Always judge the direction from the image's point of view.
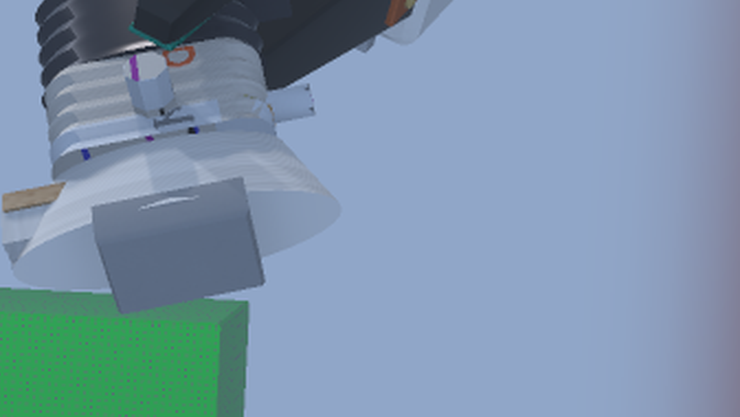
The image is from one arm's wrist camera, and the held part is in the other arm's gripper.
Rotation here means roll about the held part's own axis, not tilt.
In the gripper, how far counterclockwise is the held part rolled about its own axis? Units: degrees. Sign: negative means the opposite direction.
20
